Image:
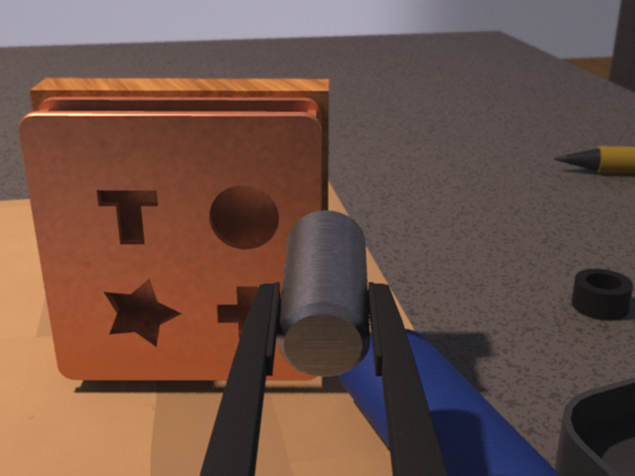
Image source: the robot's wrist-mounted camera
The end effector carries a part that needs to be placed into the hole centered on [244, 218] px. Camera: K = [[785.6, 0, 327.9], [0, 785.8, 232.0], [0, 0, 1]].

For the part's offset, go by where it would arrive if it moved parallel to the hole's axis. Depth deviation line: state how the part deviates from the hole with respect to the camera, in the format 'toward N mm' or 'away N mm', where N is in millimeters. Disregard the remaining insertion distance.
toward 16 mm
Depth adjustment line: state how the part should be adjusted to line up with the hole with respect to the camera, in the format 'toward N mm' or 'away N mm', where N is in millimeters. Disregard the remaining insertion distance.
away 16 mm
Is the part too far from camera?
No
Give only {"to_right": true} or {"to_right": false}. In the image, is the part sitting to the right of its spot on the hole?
{"to_right": true}
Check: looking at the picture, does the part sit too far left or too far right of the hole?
Too far right
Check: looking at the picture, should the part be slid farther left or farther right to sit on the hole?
Farther left
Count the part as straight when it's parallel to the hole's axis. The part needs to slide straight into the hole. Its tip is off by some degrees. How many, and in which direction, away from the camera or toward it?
6 degrees, toward the camera.
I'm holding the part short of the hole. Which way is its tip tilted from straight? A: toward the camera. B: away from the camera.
A
